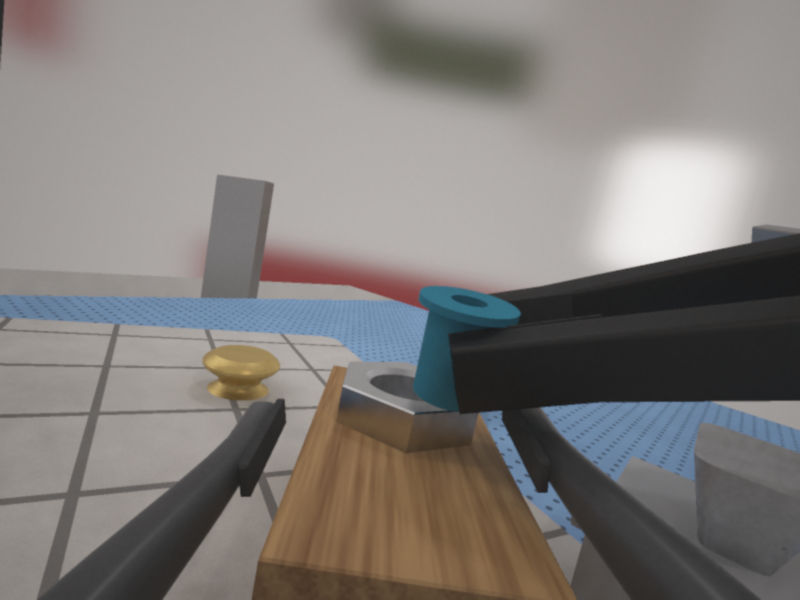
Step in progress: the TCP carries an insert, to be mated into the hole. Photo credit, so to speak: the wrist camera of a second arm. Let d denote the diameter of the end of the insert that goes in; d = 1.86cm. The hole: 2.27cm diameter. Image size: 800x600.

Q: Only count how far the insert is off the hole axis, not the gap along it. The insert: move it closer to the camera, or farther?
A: Farther
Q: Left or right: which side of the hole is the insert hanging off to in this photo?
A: right
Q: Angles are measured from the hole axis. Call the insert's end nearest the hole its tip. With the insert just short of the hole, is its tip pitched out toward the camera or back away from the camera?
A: Back away from the camera
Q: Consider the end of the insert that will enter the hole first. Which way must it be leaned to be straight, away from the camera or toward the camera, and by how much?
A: Toward the camera, 7°
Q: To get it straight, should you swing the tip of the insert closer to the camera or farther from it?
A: closer
